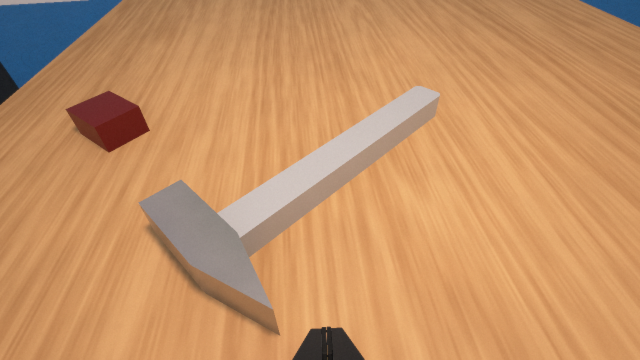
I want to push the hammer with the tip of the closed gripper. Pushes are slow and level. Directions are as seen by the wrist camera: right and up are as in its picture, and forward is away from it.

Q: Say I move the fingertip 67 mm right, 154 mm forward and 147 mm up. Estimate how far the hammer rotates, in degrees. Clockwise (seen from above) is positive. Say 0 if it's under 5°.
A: -9
